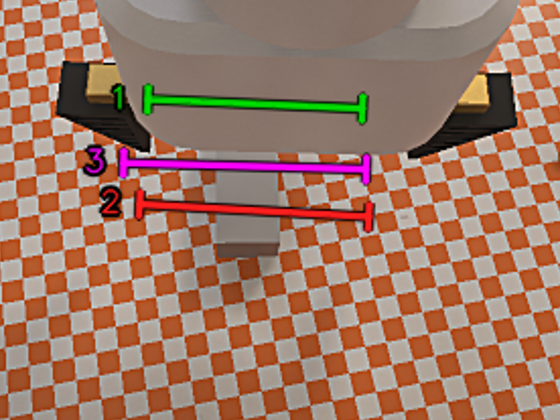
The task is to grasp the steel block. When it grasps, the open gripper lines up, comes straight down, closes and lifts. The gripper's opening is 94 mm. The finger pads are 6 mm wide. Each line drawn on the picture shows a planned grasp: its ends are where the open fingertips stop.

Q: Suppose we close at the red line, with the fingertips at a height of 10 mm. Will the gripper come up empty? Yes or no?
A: No
